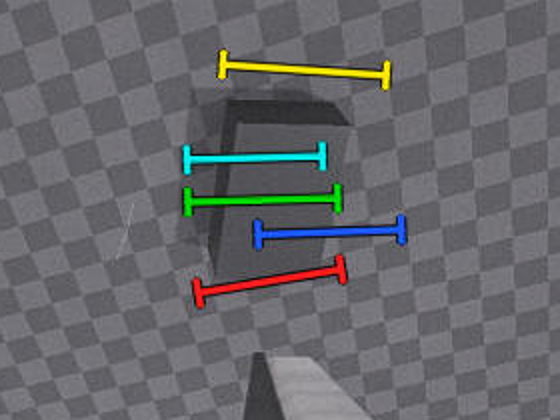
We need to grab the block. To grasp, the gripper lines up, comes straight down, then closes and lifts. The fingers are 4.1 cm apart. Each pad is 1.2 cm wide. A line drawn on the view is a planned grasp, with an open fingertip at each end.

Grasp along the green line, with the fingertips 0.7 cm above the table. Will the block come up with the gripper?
Yes.
